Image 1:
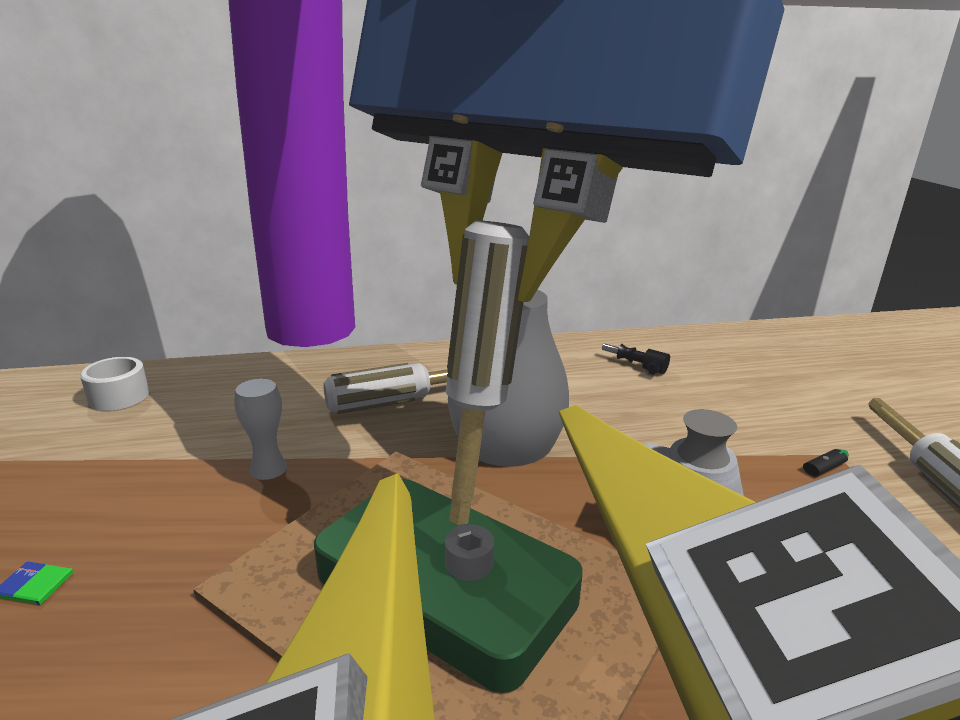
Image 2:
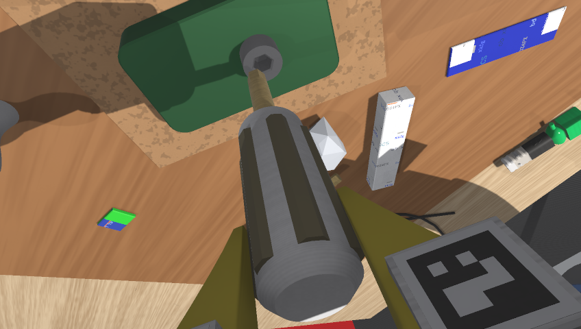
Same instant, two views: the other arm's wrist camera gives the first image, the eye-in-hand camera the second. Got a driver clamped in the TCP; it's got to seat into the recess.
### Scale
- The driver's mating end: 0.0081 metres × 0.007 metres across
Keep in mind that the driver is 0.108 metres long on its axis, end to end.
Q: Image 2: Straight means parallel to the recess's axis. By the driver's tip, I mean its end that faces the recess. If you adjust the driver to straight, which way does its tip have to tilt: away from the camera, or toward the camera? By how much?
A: Toward the camera, 11 degrees
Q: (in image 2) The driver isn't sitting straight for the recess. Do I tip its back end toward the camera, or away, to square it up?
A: Away
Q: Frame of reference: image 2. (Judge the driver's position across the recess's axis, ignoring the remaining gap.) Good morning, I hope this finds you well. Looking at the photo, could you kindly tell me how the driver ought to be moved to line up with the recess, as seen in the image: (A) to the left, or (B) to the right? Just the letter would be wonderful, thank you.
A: B
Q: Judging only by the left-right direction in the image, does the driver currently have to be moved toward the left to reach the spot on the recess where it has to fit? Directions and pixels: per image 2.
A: No
